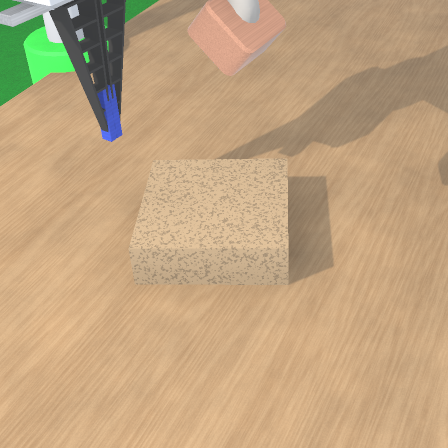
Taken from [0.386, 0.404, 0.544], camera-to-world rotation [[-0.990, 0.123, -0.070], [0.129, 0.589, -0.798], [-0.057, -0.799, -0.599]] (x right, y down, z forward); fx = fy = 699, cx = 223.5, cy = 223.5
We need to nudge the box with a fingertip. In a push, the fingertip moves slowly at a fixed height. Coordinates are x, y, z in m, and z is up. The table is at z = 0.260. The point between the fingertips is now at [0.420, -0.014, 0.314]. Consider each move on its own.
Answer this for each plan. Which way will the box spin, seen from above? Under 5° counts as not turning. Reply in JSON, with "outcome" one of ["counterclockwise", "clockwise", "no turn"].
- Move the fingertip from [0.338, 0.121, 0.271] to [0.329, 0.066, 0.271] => {"outcome": "counterclockwise"}
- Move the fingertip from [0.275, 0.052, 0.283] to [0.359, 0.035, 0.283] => {"outcome": "no turn"}
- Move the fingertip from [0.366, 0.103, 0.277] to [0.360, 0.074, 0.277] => {"outcome": "no turn"}
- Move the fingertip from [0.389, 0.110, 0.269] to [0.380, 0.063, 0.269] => {"outcome": "clockwise"}
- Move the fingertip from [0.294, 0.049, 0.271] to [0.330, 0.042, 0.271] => {"outcome": "no turn"}
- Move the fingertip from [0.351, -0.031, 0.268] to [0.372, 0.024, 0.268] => {"outcome": "counterclockwise"}
